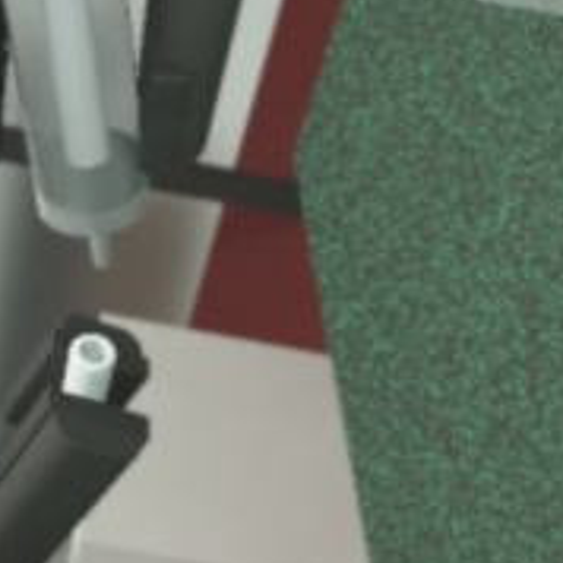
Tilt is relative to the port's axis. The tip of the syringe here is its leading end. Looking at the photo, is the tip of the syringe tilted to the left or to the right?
To the right.

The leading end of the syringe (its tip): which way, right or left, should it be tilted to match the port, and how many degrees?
Left, 15°

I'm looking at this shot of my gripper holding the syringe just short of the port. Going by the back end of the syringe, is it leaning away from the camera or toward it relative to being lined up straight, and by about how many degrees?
Away from the camera, 4°

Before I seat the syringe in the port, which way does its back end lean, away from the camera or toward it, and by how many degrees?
Away from the camera, by 4 degrees.

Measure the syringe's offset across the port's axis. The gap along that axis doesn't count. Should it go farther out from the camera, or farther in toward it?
Farther in toward the camera, 2.0 mm.

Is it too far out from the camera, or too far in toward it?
Too far out from the camera, 2.0 mm.

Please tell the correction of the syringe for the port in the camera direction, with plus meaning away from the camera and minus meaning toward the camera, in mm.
-2.0 mm

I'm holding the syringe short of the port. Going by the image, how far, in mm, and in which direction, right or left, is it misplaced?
1.5 mm, left
